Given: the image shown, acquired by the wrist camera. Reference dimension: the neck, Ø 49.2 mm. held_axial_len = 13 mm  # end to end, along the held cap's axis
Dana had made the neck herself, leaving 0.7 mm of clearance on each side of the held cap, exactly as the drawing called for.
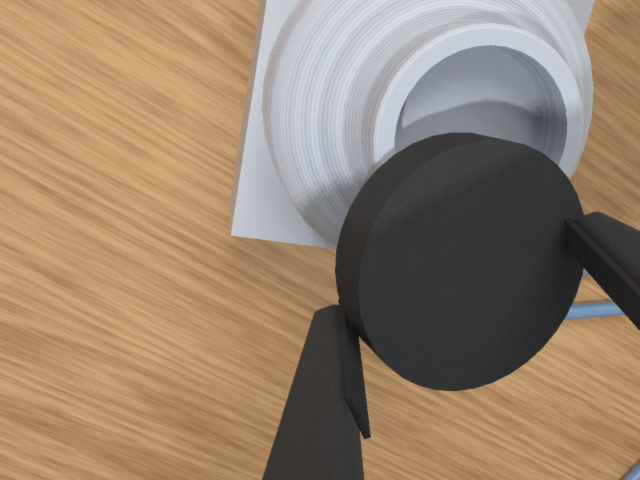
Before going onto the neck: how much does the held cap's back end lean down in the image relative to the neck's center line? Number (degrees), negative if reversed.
-2
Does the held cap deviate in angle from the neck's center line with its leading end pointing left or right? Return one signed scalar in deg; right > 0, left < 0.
-12
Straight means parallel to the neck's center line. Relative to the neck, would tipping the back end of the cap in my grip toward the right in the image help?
No
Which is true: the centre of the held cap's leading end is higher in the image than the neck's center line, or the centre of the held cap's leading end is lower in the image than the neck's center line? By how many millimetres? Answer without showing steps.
lower, 24.9 mm
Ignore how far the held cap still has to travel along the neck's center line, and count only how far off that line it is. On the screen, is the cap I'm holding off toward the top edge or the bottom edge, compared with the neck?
bottom
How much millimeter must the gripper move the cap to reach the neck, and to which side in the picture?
8.3 mm to the right
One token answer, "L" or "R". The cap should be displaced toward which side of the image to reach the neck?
R
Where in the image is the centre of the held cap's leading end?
[447, 254]
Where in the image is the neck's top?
[482, 139]
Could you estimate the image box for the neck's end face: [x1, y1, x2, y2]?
[379, 28, 581, 238]
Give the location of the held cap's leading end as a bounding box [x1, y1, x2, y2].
[334, 132, 547, 364]
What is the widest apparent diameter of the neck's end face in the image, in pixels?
217 px
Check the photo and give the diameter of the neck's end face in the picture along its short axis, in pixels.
193 px
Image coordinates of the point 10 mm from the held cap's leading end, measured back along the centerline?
[471, 267]
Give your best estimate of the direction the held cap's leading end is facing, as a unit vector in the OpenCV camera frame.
[-0.34, -0.26, 0.90]
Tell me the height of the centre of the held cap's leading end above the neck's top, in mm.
5.7 mm
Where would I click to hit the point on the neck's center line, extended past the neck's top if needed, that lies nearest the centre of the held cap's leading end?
[492, 143]
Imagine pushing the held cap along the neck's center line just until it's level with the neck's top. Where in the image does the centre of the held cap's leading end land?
[439, 245]
